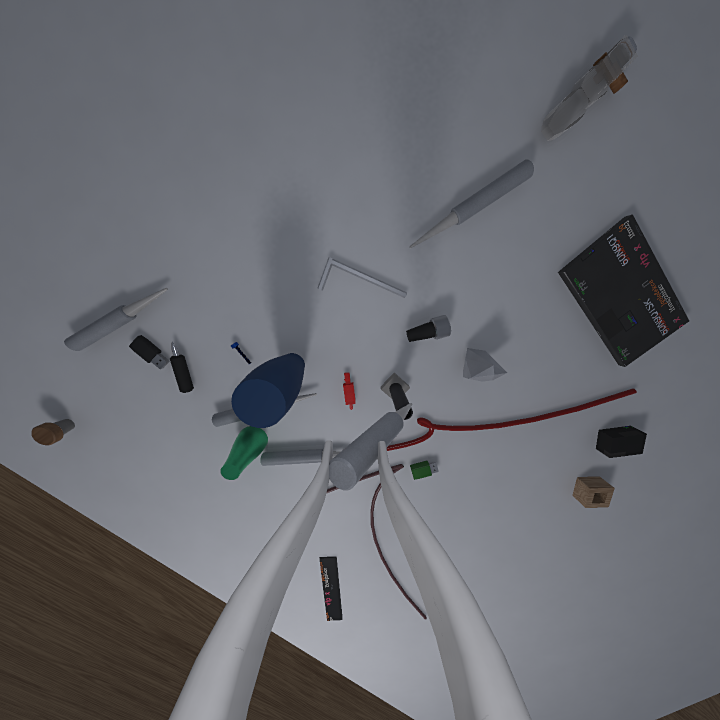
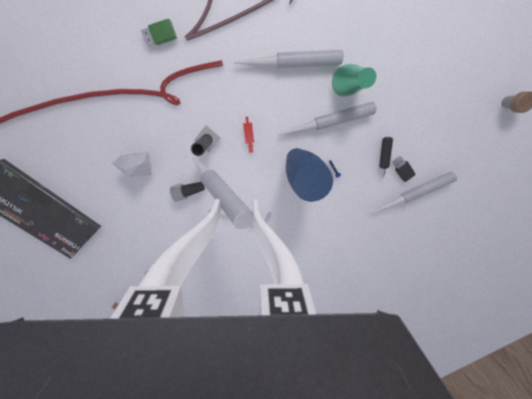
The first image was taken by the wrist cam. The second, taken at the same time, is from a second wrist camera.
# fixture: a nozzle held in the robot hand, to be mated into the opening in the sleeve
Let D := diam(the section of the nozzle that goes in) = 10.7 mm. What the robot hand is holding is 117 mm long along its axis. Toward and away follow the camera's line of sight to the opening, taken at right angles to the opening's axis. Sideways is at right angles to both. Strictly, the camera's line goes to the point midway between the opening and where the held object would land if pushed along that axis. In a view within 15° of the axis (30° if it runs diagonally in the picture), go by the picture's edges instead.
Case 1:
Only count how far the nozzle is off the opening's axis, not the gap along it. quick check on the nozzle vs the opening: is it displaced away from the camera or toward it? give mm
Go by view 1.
toward the camera, 6 mm
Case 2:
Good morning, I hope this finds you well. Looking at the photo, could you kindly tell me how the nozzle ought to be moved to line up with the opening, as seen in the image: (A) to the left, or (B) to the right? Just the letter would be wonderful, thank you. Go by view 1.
A
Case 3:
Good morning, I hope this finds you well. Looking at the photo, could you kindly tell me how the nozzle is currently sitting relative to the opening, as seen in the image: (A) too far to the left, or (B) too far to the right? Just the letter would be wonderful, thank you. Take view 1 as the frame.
B
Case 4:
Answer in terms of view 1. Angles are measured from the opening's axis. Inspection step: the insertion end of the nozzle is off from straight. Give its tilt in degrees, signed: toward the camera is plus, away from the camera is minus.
-19.5°
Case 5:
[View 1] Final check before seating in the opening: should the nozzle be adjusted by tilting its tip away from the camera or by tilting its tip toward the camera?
It should be adjusted by tilting its tip 19.5° toward the camera.
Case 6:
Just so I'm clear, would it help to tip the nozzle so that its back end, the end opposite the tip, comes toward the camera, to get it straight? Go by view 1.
No
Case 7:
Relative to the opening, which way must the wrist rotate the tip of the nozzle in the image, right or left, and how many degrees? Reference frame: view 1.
Left, 21.2 degrees
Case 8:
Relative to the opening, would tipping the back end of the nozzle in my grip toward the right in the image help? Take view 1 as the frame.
Yes
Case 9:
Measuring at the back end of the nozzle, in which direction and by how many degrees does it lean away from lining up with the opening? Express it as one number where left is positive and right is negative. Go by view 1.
+21.2°
